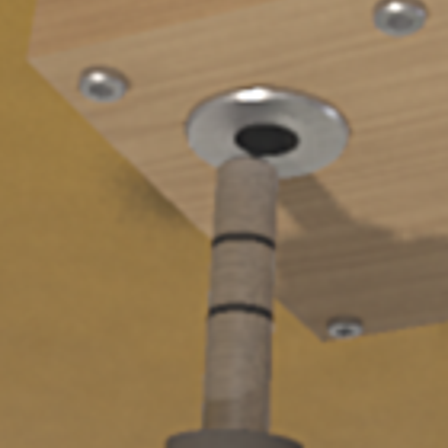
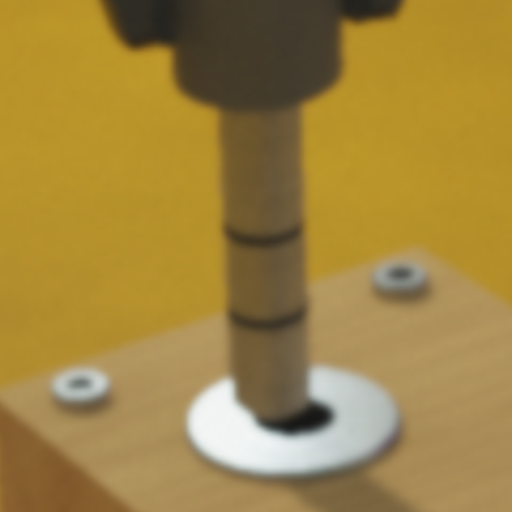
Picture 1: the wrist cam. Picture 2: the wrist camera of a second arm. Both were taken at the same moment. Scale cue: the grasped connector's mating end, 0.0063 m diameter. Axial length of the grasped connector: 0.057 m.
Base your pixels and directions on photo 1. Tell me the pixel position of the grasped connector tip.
(247, 164)
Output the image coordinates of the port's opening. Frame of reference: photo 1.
(266, 139)
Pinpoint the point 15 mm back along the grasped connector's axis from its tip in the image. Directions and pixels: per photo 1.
(241, 299)
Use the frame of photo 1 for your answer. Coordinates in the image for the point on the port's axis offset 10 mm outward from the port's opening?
(263, 225)
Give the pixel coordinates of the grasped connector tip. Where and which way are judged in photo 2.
(271, 405)
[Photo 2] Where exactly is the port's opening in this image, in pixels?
(293, 417)
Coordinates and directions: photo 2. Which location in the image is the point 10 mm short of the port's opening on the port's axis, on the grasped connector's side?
(289, 307)
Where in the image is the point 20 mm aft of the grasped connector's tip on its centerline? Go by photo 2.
(262, 186)
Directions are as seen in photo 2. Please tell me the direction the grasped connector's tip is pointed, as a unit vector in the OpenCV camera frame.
[0.12, 0.81, 0.58]
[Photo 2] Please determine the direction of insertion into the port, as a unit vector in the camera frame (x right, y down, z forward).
[0.12, 0.84, 0.53]
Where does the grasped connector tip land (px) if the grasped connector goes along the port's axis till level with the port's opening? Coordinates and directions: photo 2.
(272, 429)
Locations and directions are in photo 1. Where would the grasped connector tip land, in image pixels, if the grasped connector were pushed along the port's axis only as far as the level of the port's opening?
(248, 146)
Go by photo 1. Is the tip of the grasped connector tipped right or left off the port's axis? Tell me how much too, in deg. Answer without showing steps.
0 degrees
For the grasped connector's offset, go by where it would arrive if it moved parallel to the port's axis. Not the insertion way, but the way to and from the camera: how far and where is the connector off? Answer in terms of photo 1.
1.6 mm too far from the camera
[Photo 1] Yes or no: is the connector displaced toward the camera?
No
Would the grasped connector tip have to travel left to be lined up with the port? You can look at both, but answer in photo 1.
No
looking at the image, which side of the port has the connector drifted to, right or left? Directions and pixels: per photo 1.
left
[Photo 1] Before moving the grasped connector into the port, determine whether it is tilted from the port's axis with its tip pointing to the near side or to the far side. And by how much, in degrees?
3 degrees to the near side
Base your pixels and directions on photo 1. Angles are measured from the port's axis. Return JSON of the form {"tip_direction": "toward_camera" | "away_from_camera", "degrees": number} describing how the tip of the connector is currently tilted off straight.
{"tip_direction": "toward_camera", "degrees": 3}
